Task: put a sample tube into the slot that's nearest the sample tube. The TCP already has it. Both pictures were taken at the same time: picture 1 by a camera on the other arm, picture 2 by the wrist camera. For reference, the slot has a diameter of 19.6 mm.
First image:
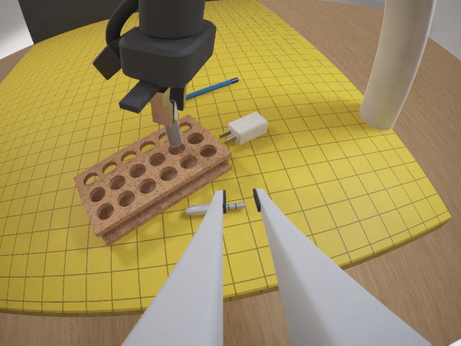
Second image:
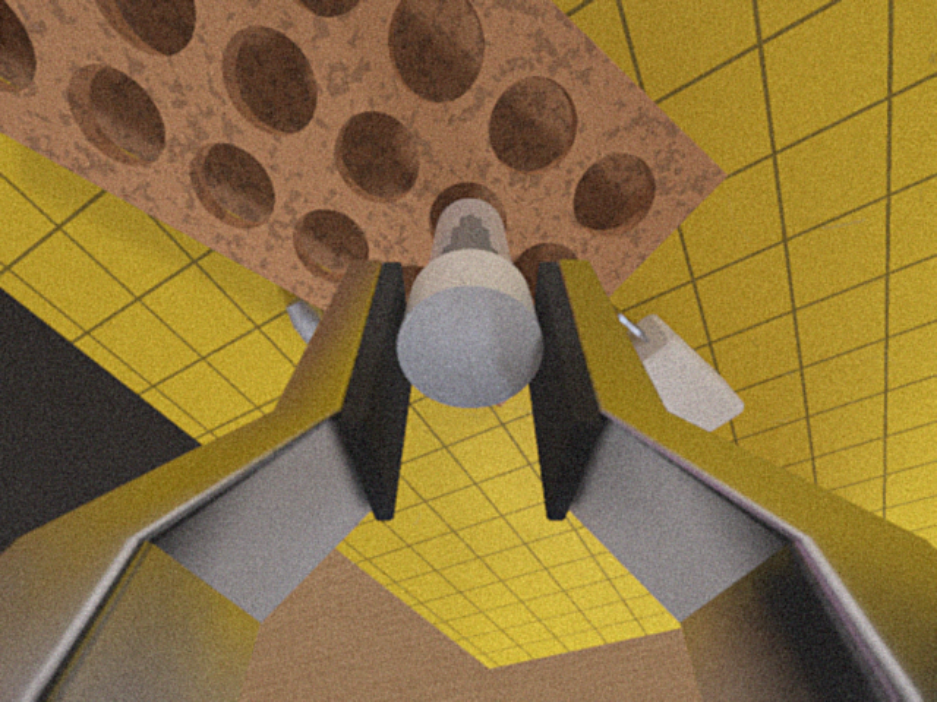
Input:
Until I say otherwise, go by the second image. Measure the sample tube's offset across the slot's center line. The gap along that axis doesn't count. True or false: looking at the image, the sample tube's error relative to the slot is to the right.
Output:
True
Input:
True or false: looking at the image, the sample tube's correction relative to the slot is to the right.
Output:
False
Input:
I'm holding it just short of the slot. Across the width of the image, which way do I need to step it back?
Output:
To the left.
